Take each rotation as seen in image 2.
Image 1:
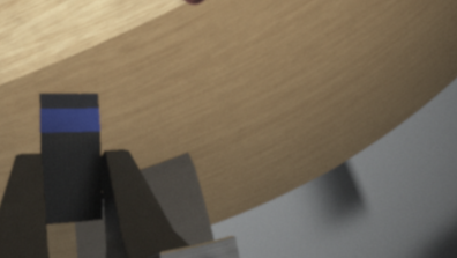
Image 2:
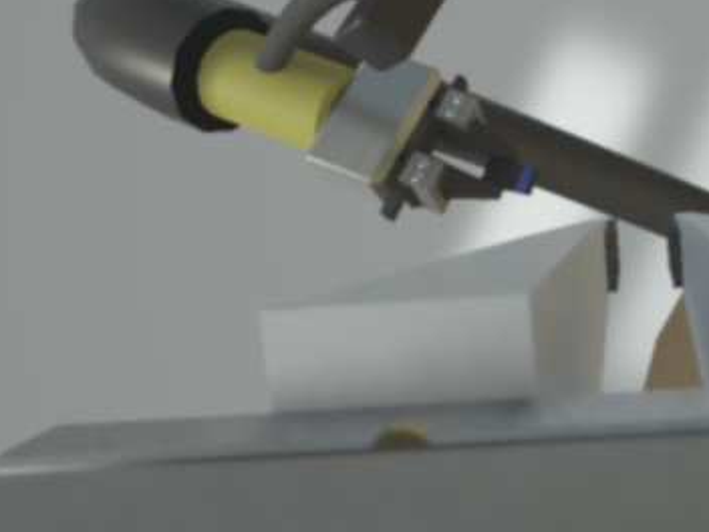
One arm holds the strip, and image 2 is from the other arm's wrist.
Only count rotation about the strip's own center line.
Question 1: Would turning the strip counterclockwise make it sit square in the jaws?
No
